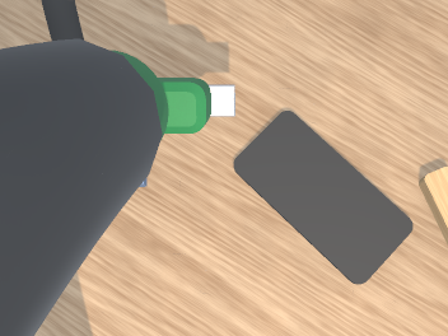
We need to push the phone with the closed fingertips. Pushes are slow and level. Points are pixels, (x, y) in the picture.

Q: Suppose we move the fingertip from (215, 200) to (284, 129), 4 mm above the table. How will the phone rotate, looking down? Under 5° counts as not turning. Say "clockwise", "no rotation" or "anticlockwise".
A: clockwise
